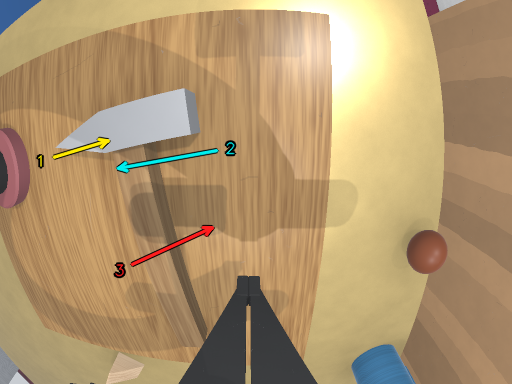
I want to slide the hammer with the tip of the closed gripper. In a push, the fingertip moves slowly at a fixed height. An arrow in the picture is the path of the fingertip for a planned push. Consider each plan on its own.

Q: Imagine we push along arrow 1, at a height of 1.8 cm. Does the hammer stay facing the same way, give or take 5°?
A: No

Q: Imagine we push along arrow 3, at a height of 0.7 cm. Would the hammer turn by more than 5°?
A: Yes.
